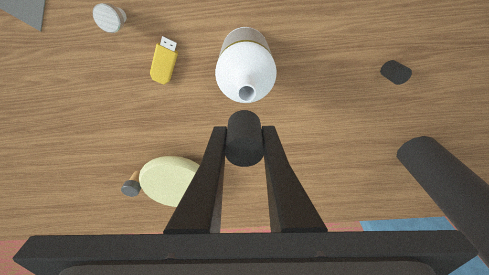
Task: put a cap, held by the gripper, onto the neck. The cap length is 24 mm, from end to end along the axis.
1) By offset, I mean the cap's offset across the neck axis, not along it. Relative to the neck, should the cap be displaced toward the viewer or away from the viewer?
Toward the viewer
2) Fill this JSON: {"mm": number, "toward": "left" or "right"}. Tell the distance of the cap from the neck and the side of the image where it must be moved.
{"mm": 2.0, "toward": "right"}
